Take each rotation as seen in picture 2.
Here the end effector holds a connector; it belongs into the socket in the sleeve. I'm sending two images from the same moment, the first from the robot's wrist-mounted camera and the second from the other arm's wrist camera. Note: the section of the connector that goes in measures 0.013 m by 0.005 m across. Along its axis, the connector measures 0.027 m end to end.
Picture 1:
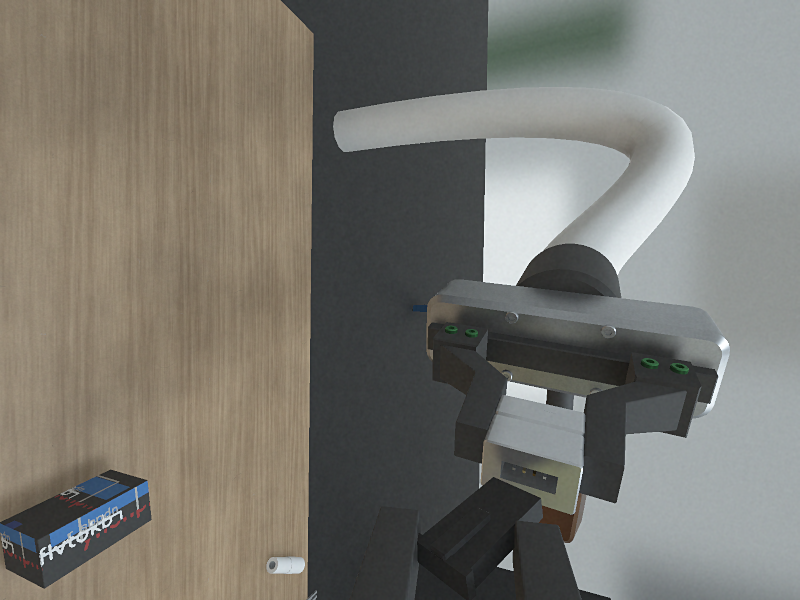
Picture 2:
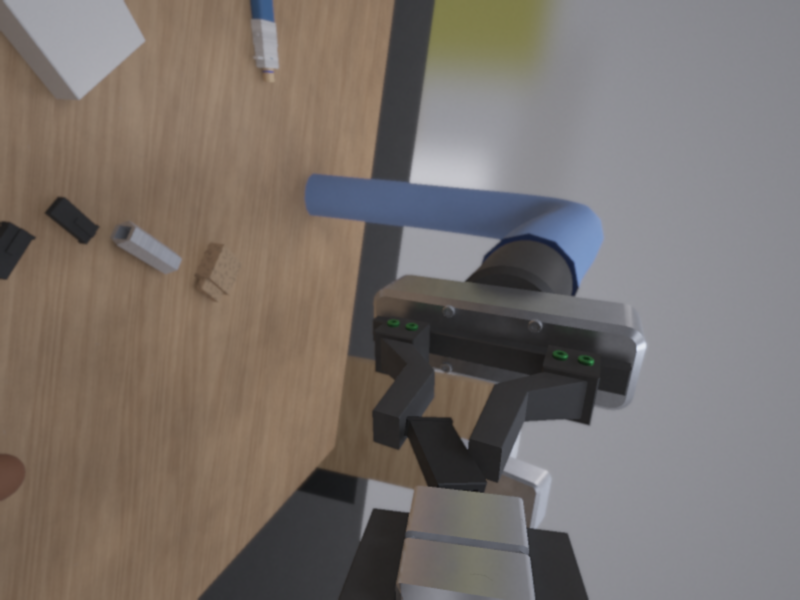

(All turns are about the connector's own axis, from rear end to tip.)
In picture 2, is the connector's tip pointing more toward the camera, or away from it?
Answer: Toward
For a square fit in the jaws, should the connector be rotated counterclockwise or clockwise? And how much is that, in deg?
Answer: Counterclockwise, 10°
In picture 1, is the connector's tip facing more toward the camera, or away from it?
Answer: Away
